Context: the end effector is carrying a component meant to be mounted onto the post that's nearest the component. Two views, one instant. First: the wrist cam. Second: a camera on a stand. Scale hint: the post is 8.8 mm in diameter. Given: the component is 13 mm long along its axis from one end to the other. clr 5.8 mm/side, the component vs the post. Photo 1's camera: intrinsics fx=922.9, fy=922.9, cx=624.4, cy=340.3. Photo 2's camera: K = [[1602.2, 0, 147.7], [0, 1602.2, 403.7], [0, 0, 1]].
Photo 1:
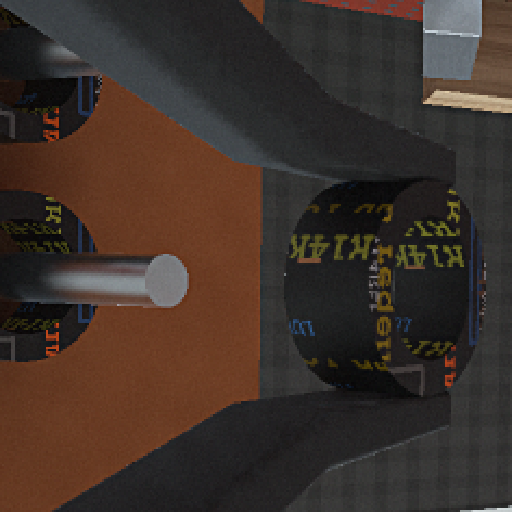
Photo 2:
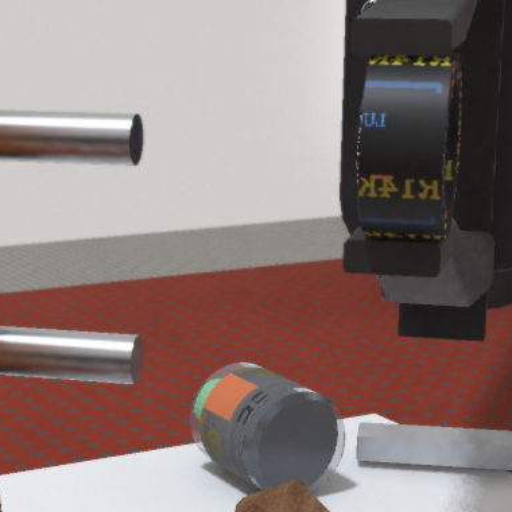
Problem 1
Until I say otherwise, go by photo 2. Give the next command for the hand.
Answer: It's lined up and straight, so push it straight on.
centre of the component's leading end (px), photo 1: (354, 286)
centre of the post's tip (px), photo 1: (167, 280)
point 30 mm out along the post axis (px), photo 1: (316, 285)
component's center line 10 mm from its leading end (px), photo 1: (412, 288)
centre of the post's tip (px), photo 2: (136, 139)
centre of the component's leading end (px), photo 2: (370, 144)
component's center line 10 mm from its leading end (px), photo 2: (430, 146)
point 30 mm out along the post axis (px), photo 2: (310, 145)
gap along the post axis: 39 mm
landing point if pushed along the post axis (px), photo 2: (142, 136)
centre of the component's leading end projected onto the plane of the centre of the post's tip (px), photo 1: (149, 280)

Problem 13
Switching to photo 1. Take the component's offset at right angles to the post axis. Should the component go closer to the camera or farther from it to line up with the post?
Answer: Farther

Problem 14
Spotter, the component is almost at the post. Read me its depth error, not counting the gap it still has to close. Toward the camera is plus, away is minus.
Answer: +4 mm
